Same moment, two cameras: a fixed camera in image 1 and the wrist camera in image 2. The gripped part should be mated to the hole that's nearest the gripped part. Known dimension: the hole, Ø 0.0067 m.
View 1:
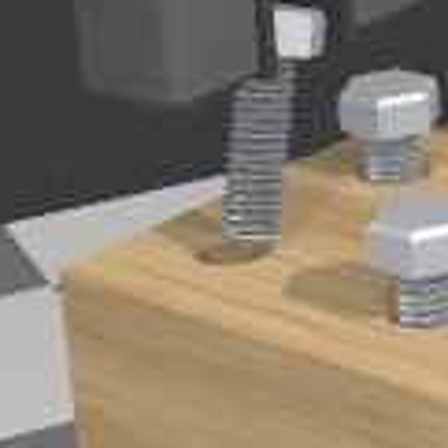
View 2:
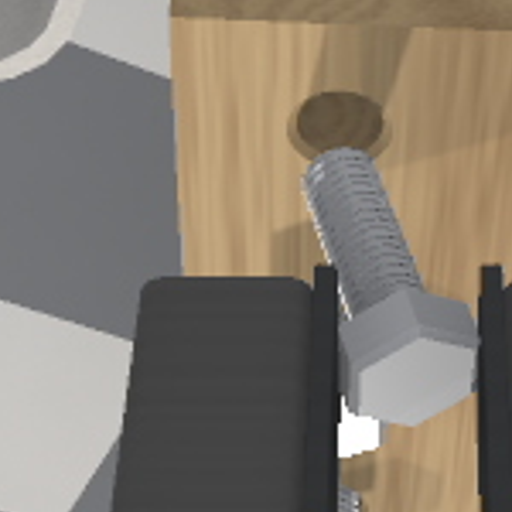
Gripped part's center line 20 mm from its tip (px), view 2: (409, 364)
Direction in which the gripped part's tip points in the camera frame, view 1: [-0.10, 0.99, 0.04]
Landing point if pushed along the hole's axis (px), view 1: (251, 254)
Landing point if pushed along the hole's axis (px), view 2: (337, 156)
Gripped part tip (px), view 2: (337, 174)
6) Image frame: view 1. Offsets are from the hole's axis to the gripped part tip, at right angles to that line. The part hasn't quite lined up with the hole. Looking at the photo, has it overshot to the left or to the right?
It has overshot to the right.
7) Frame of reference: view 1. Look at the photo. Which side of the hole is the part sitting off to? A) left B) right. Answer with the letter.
B
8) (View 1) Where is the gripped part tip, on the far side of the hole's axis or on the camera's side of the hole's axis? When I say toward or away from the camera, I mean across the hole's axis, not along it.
Camera's side
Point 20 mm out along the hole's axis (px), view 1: (213, 49)
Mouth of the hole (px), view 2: (339, 130)
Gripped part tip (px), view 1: (249, 235)
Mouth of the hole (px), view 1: (231, 248)
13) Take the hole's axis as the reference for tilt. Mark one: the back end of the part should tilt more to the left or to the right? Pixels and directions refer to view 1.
left
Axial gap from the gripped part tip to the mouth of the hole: 0.0020 m
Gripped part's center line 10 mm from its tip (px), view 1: (260, 130)
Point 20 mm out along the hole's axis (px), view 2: (331, 328)
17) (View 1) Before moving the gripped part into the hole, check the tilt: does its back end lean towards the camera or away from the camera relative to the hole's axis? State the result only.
Away
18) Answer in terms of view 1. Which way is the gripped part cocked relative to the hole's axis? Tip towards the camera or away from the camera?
Towards
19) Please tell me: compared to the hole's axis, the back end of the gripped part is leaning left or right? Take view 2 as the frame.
Right
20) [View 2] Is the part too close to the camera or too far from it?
Too far
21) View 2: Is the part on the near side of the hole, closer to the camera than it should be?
No
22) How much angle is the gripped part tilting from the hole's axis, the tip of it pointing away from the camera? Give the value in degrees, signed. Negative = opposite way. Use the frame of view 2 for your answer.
2
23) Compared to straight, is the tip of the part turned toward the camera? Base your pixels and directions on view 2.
No
